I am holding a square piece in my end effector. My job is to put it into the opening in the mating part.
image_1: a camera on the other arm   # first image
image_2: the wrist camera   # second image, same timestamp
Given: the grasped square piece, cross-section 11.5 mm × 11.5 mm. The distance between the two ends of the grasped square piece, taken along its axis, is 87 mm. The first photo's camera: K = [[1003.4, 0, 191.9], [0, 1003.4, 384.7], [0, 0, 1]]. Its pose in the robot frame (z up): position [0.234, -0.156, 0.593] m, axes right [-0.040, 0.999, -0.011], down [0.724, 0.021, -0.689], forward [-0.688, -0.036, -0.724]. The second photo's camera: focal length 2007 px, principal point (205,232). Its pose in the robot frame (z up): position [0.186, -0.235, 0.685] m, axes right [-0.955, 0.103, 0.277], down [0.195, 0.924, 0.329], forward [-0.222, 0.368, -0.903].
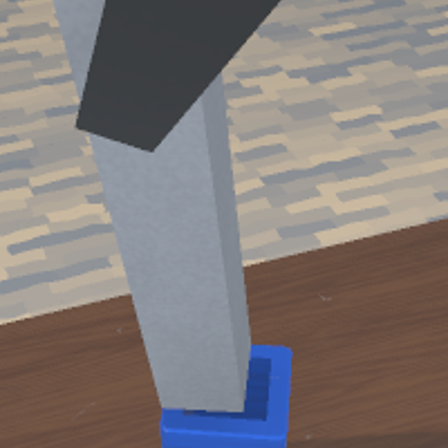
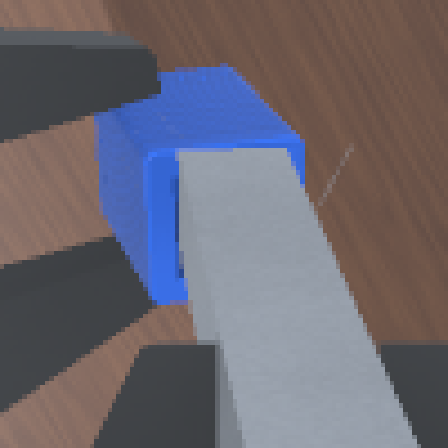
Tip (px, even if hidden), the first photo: (207,377)
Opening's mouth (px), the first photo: (227,385)
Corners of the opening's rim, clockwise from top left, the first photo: (191,353), (271,358), (266,420), (182,414)
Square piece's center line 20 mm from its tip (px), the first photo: (191,291)
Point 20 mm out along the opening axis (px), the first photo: (228,283)
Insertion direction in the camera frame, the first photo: [0.02, 0.66, 0.75]
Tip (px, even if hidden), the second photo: (232,200)
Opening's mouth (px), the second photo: (228,221)
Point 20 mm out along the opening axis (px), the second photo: (277,287)
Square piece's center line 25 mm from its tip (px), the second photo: (253,268)
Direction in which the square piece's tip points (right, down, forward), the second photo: [-0.07, -0.28, 0.96]
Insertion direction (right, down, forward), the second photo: [-0.23, -0.33, 0.91]
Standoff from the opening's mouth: 1.4 mm
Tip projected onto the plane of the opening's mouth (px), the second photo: (229,195)
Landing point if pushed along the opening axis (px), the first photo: (207,383)
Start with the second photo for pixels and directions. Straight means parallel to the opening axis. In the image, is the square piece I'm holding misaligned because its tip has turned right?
Yes
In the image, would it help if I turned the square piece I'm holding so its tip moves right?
No
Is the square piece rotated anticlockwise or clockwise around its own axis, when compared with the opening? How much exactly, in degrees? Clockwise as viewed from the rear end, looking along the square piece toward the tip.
2° clockwise
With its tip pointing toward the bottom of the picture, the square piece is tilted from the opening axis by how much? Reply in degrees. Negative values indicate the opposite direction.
+4
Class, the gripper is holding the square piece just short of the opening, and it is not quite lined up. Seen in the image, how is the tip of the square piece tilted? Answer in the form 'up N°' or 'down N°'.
down 4°
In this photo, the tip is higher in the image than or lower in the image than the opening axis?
Higher
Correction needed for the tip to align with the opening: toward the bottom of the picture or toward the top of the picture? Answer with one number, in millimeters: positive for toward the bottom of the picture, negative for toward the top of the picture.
+3.0
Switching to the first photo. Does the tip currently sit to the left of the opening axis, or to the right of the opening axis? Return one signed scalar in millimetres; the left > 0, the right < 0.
+2.9
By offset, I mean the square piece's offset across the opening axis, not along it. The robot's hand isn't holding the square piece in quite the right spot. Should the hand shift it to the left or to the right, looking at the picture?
It should shift it to the right.
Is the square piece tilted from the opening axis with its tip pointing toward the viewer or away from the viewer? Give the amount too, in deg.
9° away
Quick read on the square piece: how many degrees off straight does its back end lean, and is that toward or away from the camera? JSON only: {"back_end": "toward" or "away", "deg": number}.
{"back_end": "toward", "deg": 9}
